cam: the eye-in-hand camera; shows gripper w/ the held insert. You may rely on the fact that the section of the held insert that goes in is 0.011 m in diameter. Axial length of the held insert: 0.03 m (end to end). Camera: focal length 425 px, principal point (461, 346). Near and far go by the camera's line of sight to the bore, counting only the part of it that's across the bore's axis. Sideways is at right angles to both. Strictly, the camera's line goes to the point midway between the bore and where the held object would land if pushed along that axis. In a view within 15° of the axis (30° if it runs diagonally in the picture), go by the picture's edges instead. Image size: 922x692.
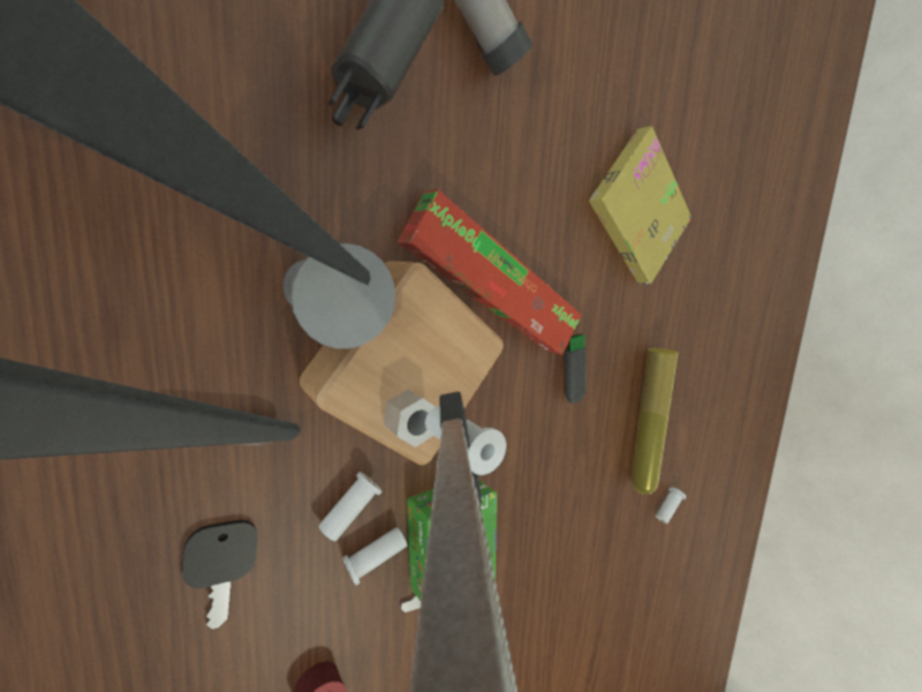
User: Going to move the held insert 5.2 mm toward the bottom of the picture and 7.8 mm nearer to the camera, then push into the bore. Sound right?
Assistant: No. That move goes the wrong way. Shift the held insert 5.2 mm toward the bottom of the picture and 7.8 mm further from the camera. Then push it straight in.
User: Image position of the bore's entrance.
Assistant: (419, 422)
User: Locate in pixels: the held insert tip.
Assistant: (438, 419)
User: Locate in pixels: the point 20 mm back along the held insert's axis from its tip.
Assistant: (468, 439)
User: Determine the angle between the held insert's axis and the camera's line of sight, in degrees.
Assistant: 38
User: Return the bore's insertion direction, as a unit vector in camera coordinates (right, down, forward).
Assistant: [-0.55, -0.20, 0.81]
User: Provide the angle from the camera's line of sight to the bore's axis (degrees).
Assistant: 36
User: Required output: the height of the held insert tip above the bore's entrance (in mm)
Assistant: 20.0
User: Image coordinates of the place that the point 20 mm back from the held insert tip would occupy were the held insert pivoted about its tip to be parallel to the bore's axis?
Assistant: (468, 439)
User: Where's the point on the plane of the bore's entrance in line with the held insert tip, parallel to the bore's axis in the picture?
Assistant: (413, 403)
